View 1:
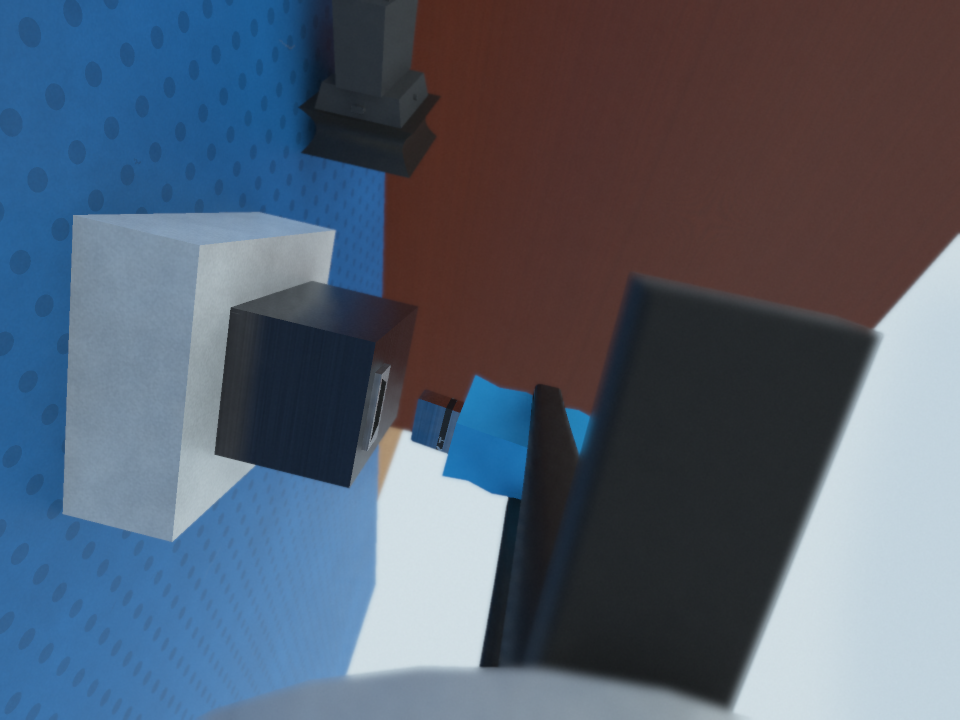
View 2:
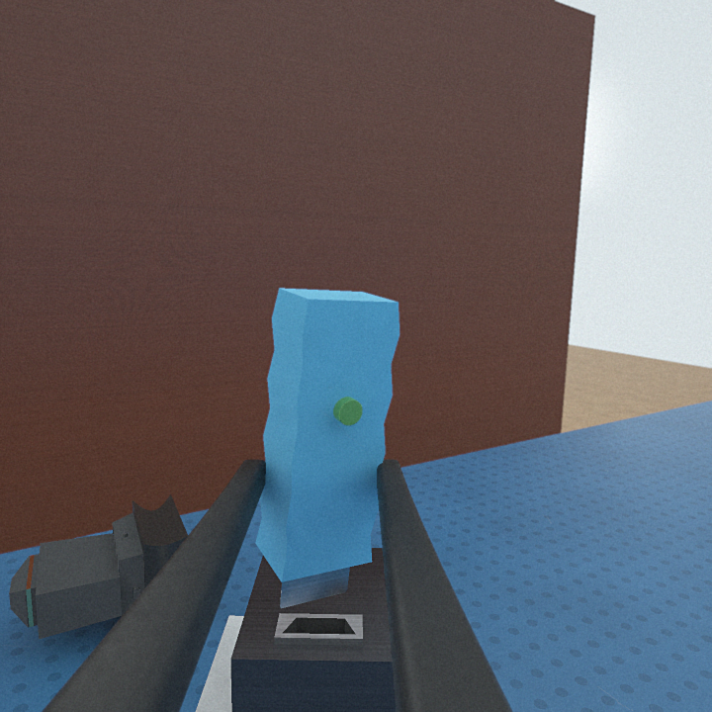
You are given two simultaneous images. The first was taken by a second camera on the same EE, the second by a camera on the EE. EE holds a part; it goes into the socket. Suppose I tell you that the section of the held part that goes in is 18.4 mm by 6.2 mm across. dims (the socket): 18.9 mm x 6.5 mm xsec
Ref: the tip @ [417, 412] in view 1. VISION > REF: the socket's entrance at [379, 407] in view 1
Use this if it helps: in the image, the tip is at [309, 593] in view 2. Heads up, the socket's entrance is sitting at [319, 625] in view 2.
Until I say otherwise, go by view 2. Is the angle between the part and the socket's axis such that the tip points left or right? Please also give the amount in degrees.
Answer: 5° left

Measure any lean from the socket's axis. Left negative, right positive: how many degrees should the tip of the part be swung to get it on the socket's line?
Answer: 5°

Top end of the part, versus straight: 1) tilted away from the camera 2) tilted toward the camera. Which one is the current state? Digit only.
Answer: 2

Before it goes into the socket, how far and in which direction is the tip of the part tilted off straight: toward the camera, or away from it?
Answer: 3° away from the camera

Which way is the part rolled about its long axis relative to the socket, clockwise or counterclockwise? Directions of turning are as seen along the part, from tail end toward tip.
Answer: Counterclockwise

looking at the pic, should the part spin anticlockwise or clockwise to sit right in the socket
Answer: clockwise

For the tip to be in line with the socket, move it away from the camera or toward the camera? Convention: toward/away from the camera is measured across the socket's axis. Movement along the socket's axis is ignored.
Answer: Away

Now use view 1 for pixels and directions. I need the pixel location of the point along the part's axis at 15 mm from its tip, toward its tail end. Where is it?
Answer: [470, 430]

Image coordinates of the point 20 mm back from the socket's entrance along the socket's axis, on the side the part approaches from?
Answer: [449, 424]

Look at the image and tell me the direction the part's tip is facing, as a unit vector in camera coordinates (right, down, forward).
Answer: [-0.94, -0.32, 0.05]

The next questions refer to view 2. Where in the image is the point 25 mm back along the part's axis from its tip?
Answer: [318, 502]

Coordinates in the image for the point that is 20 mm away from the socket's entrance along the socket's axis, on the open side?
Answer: [320, 554]

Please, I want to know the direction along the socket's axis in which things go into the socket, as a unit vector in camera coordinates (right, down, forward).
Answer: [-0.02, 0.98, 0.17]

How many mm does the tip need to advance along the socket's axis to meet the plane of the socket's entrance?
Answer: 11.0 mm

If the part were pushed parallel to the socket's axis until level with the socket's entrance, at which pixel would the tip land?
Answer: [309, 632]

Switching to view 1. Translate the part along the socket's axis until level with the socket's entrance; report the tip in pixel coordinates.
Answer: [378, 402]

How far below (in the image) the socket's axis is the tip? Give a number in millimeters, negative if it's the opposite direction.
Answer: -1.3
